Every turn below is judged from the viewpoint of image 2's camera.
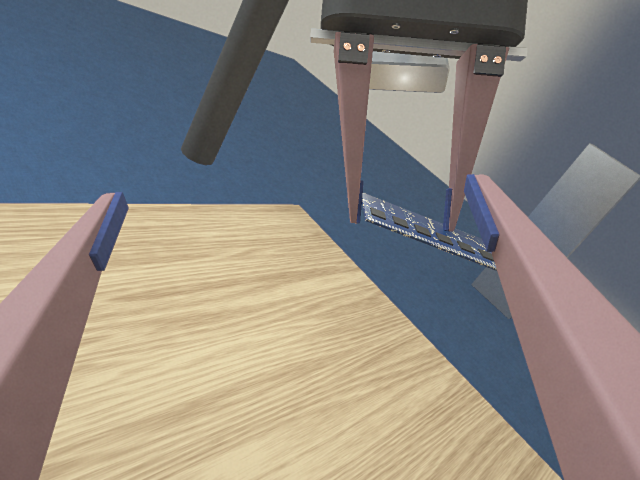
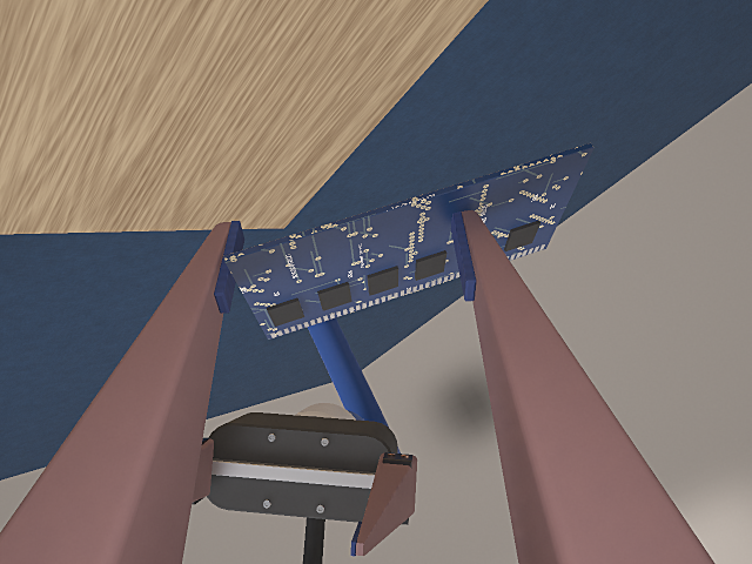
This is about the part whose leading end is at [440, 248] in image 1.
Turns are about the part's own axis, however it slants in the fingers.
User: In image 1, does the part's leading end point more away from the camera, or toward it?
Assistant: toward
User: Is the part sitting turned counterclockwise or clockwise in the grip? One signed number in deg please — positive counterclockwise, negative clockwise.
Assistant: 16.6
